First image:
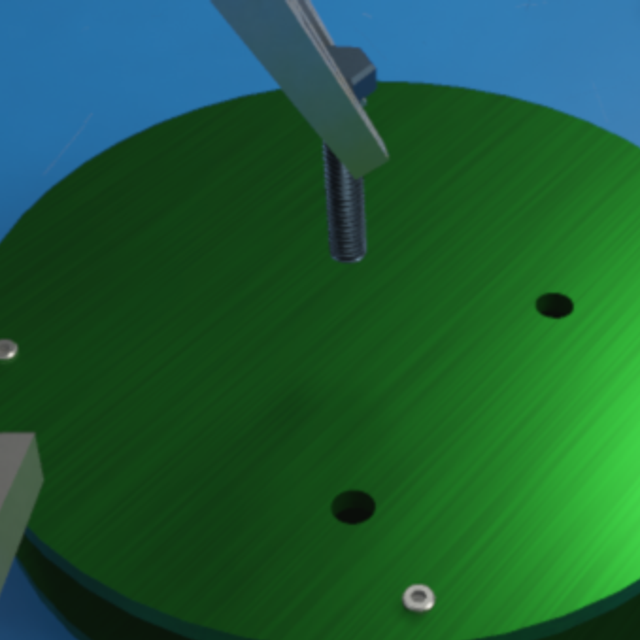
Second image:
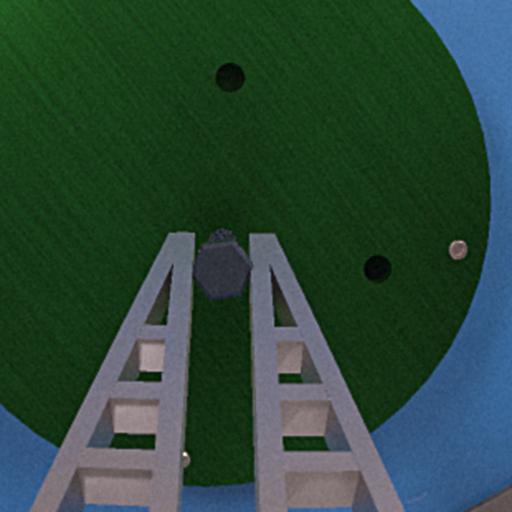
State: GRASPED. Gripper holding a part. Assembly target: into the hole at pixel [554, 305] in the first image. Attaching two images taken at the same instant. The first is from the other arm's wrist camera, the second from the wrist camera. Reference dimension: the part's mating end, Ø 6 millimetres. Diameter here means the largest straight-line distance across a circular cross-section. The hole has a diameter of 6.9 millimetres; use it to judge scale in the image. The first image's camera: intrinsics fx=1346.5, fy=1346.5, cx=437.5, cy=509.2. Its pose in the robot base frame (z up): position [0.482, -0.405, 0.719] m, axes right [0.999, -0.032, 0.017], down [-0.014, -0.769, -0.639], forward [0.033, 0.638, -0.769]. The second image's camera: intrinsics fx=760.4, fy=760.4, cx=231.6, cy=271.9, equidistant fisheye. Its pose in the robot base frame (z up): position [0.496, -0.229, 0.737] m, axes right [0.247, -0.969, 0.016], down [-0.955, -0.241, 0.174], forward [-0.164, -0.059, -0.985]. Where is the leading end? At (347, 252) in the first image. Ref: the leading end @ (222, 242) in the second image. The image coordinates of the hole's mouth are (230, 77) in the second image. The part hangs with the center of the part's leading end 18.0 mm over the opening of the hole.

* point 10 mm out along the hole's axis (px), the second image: (230, 73)
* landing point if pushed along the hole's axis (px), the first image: (351, 335)
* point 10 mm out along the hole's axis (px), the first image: (559, 260)

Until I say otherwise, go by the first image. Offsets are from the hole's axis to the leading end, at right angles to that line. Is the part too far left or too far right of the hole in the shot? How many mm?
Left, 35 mm
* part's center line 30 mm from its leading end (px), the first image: (339, 87)

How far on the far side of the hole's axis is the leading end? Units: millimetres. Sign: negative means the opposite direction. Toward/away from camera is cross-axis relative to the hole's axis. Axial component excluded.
-9

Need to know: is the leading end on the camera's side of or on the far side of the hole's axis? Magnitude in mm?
camera's side, 9 mm
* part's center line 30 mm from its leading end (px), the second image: (222, 266)
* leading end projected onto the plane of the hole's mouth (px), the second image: (222, 232)
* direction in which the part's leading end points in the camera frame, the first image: [-0.01, 0.64, 0.77]

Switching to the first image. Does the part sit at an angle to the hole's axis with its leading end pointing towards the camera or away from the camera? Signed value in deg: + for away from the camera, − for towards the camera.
0

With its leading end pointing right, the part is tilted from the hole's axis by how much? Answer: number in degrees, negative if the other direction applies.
0

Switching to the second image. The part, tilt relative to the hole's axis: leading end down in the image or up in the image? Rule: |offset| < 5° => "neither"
neither

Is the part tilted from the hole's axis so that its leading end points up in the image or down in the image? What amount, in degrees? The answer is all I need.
0°
